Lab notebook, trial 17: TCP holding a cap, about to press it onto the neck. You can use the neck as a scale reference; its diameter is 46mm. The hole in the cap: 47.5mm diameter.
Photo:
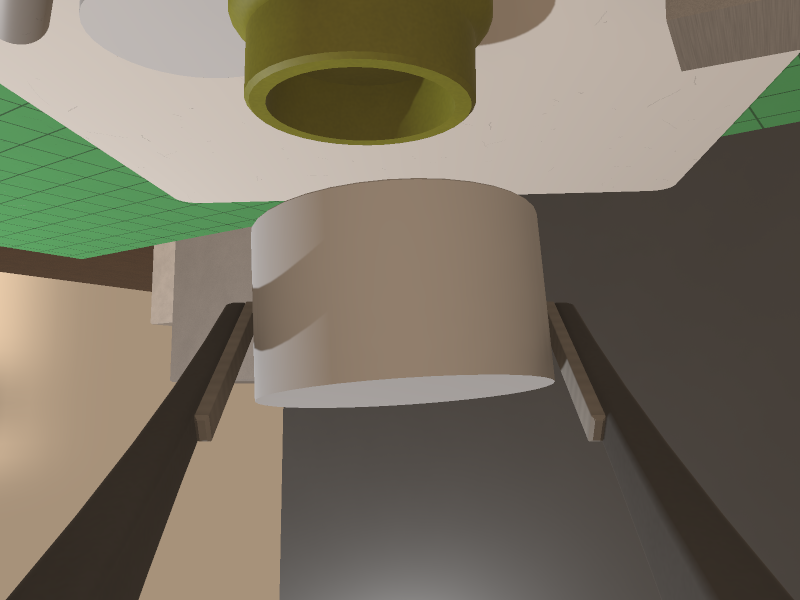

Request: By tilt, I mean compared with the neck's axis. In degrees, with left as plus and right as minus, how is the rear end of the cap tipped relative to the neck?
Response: -3.6°
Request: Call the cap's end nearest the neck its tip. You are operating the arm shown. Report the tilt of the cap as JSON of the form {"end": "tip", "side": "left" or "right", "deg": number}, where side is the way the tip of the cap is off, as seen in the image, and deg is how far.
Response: {"end": "tip", "side": "left", "deg": 3.6}
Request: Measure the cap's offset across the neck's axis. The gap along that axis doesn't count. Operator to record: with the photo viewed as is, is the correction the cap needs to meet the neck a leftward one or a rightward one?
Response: Leftward
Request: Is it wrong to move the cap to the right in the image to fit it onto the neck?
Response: Yes
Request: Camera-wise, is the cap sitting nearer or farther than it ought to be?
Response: nearer
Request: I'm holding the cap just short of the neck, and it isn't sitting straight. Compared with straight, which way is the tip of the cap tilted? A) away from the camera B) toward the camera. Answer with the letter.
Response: A
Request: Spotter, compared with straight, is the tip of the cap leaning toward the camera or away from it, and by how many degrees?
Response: Away from the camera, 5.0°
